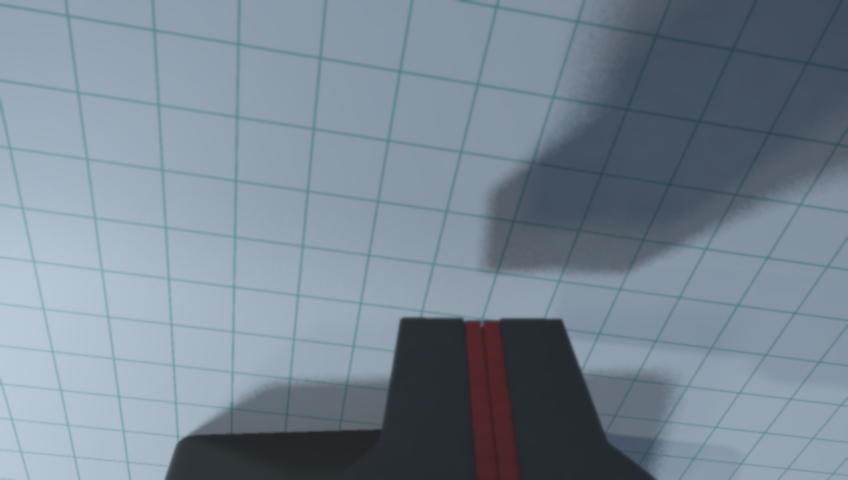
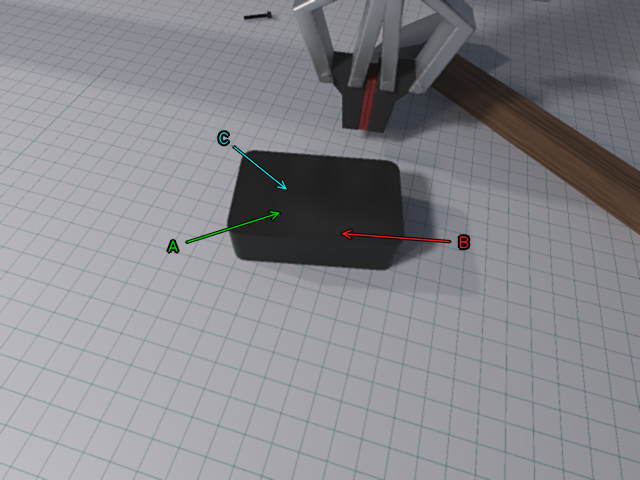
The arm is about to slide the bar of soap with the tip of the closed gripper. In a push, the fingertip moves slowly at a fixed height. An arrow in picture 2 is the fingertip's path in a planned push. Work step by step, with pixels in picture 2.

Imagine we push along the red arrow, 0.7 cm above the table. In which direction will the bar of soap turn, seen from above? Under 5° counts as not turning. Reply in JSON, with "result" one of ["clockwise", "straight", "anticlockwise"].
Center of mass: (317, 209)
Path: (449, 241) to (342, 233)
Looking along the push, its line passes 1.0 cm left of the center of mass.
Pushing on the left turns it clockwise.
Answer: {"result": "clockwise"}
